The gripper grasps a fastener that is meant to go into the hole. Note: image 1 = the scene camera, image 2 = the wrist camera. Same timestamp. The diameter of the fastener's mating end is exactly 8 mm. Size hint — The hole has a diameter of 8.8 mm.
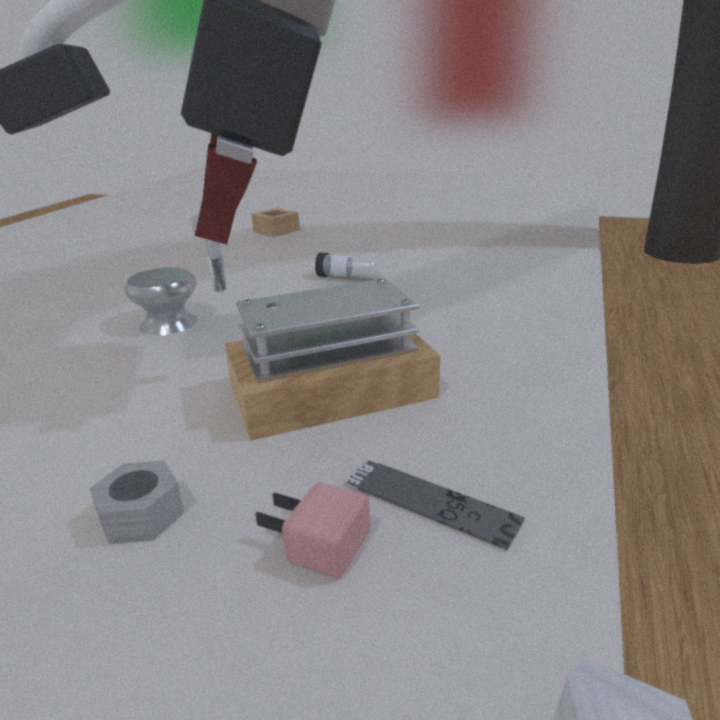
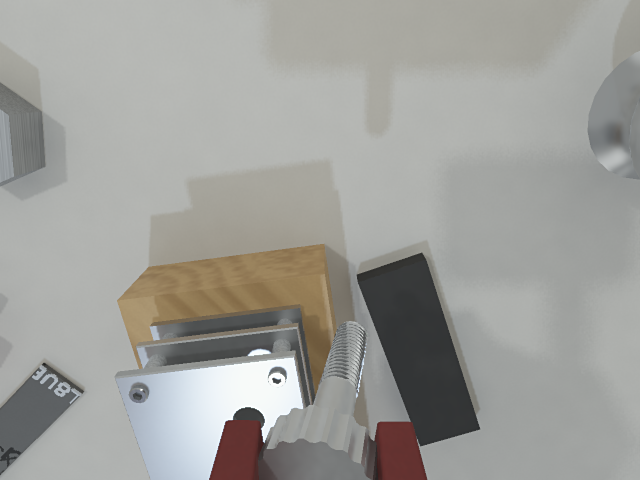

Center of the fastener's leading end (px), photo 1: [220, 289]
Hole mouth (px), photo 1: [273, 305]
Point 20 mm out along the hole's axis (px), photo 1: [269, 270]
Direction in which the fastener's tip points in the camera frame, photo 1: [-0.02, 0.79, 0.62]
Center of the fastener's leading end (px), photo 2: [351, 334]
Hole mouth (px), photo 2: [248, 420]
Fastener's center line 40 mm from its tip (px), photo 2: [318, 467]
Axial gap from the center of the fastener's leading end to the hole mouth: 3.1 mm
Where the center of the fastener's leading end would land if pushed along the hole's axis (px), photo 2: [351, 327]
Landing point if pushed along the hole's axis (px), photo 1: [220, 294]
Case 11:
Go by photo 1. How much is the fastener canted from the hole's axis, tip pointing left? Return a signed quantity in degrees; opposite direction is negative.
1
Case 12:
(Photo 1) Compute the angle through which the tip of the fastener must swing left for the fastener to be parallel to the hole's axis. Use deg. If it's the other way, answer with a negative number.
-1
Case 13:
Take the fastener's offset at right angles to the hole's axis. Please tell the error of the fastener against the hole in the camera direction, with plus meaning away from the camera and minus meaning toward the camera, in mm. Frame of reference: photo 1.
+27.3 mm
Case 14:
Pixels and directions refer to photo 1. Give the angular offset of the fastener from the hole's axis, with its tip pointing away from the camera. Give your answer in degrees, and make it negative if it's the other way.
11
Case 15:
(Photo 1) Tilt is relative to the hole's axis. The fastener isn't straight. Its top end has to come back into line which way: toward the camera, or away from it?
away
